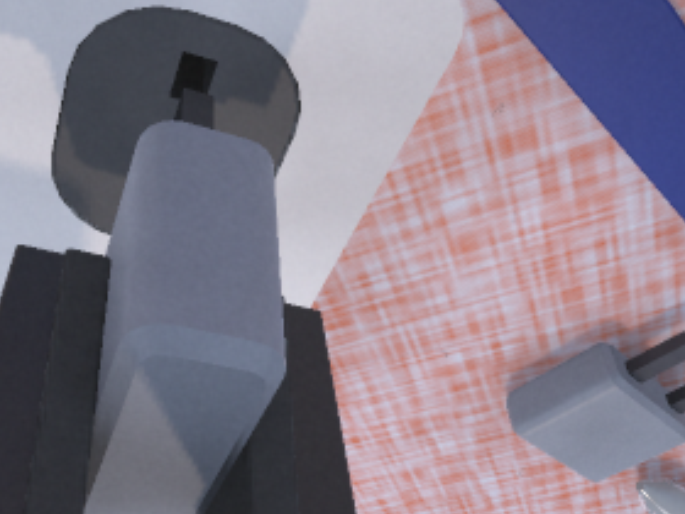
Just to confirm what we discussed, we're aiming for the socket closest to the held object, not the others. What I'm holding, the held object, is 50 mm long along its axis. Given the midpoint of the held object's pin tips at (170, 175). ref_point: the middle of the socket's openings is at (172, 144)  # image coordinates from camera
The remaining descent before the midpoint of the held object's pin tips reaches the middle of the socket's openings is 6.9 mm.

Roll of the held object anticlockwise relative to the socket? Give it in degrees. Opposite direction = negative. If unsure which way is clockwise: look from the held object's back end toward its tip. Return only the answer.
0
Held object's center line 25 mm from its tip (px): (163, 306)
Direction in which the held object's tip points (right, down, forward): [-0.02, -0.79, 0.62]
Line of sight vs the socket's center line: 37 degrees
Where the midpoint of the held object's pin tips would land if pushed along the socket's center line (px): (172, 144)
